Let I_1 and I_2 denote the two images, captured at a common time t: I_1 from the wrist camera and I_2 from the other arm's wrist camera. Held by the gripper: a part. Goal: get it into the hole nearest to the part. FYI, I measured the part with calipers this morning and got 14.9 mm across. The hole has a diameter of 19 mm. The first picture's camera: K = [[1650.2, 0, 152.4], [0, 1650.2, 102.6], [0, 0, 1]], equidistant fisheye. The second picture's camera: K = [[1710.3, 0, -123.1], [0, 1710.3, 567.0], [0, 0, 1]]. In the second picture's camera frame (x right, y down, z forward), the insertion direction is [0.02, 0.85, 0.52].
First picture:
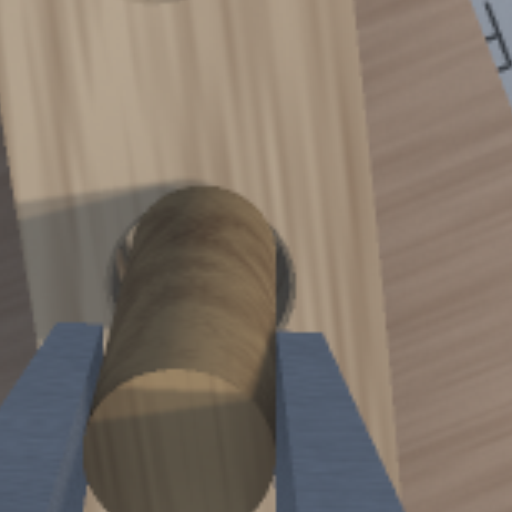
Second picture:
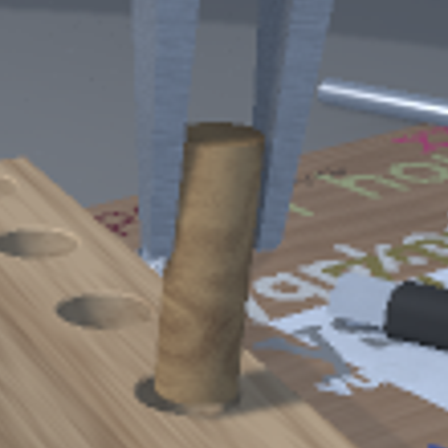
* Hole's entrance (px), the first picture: (200, 287)
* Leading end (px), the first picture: (203, 254)
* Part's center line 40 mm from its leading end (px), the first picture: (182, 422)
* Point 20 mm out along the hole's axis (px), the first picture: (196, 359)
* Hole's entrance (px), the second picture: (188, 391)
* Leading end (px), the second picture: (195, 388)
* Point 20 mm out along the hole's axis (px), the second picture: (196, 289)
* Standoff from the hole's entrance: 3 mm
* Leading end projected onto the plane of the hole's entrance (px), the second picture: (194, 402)
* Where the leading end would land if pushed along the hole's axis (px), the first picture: (204, 245)
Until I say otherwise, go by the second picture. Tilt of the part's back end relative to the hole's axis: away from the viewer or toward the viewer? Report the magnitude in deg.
Away, 1.5°
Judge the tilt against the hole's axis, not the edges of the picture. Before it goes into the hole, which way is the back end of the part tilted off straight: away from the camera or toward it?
The back end is tilted 1.5° away from the camera.
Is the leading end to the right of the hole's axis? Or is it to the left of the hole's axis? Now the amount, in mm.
Right, 1 mm
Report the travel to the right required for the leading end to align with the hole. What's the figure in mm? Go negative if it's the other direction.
-1
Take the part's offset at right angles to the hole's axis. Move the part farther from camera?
Yes
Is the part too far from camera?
No
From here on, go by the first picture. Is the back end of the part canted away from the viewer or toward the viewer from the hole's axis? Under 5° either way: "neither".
neither
